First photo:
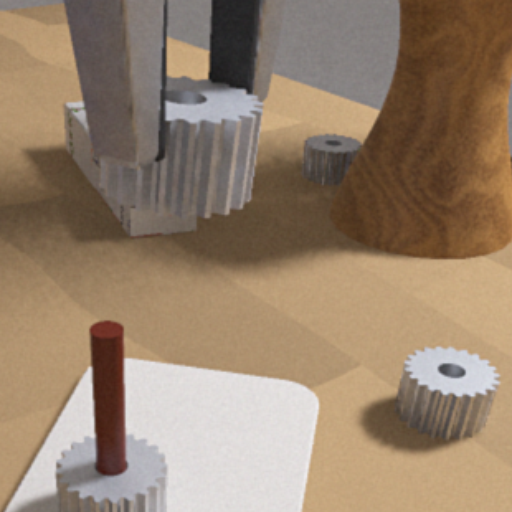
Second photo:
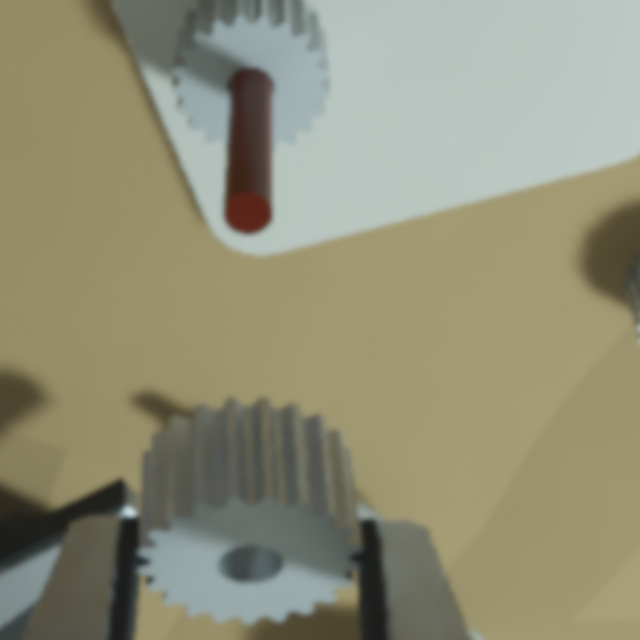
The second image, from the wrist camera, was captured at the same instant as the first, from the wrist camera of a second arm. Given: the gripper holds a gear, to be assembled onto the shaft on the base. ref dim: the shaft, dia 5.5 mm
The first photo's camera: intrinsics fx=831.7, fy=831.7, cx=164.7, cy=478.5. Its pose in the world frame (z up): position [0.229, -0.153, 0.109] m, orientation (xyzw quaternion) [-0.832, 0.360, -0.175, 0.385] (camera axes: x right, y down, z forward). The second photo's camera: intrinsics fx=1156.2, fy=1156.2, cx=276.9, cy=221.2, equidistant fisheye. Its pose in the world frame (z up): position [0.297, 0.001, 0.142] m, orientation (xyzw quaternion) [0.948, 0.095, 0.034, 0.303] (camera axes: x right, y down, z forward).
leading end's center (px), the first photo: (175,188)
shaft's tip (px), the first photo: (106,329)
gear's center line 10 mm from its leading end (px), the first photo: (182,109)
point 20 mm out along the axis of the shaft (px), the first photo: (102,205)
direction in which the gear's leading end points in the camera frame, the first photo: [-0.08, 0.77, 0.64]
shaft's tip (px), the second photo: (248,214)
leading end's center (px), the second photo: (246,467)
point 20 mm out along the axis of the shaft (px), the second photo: (245,339)
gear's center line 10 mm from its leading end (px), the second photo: (250,552)
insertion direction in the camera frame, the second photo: [-0.01, -0.58, 0.81]
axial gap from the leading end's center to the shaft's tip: 25.0 mm
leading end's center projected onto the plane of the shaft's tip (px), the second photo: (249,301)
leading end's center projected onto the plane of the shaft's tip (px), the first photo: (171,350)
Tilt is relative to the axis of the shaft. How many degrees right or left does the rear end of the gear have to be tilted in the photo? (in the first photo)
4° left.
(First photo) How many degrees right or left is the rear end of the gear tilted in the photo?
4° right.
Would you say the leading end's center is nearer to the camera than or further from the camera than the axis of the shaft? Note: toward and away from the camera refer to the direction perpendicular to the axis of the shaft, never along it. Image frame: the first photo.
nearer
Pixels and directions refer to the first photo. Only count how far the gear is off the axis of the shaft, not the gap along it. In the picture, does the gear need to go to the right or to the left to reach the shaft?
It needs to go to the left.
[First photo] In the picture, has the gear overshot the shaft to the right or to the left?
It has overshot to the right.
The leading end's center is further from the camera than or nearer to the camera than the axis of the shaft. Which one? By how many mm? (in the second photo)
further, 11.9 mm
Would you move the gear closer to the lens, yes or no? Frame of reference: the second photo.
Yes
